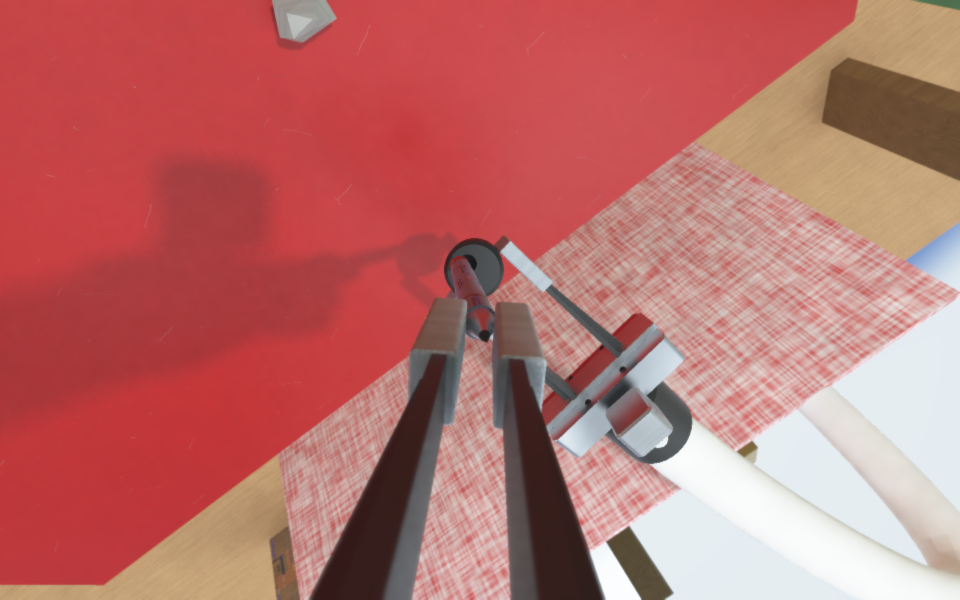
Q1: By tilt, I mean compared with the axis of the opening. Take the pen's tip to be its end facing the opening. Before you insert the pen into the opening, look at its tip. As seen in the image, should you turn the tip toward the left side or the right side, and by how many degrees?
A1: The right side, 6 degrees
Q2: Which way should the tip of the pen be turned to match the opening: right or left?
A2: Right
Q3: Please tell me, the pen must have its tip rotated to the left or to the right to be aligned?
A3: To the right.
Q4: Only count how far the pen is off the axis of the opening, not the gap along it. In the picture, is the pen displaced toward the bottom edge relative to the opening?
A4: No
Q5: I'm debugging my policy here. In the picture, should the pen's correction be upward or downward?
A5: Downward
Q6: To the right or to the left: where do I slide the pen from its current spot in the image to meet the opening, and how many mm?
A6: To the right, 3 mm
